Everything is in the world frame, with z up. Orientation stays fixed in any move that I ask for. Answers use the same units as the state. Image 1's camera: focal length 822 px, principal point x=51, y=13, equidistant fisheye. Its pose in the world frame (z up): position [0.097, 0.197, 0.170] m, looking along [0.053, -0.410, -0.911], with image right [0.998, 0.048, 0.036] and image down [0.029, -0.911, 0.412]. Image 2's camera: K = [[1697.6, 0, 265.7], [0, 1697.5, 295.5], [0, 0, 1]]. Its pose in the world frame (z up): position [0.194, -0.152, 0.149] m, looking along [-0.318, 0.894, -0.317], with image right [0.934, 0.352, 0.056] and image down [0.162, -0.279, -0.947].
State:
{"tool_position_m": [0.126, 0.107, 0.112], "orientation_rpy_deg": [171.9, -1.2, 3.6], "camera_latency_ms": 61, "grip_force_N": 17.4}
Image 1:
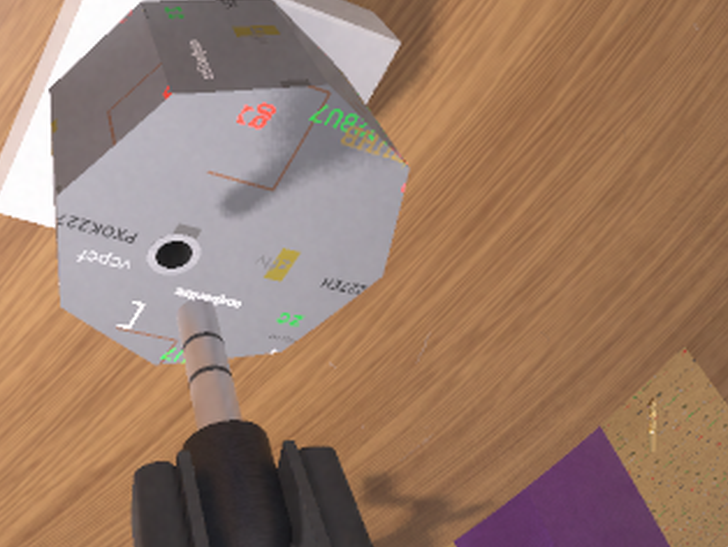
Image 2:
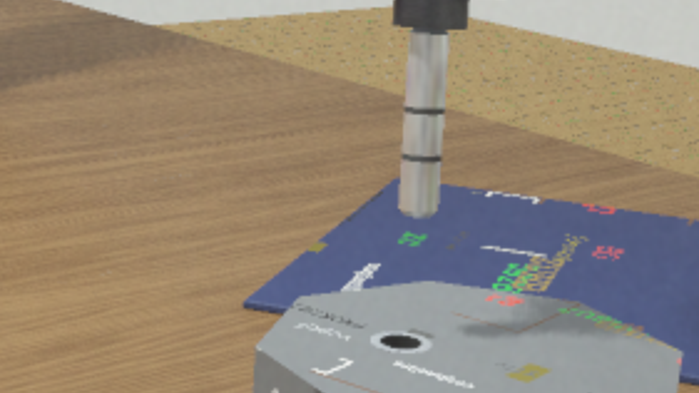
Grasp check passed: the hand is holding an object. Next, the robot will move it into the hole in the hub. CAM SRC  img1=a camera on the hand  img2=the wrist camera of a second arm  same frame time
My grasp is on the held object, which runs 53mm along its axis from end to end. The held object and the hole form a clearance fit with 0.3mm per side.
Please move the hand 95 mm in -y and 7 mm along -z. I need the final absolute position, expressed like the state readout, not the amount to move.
[0.126, 0.012, 0.105]

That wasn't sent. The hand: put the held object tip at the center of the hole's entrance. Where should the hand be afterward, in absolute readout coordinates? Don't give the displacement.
[0.126, 0.102, 0.092]
